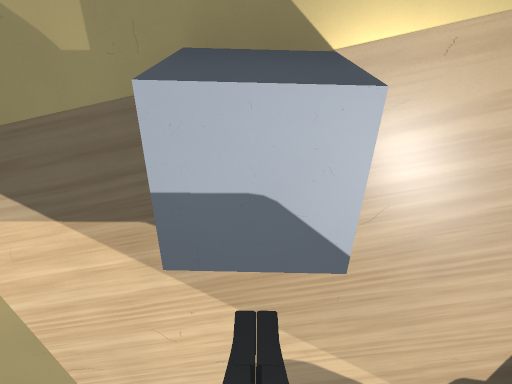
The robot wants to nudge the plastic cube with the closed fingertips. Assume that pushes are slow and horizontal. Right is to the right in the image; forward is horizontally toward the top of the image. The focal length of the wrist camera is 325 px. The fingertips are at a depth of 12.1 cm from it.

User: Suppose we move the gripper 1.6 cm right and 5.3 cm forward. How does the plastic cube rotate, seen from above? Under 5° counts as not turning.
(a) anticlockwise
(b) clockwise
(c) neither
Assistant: a

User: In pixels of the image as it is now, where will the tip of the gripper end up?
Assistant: (311, 202)

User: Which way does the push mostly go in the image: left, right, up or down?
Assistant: up
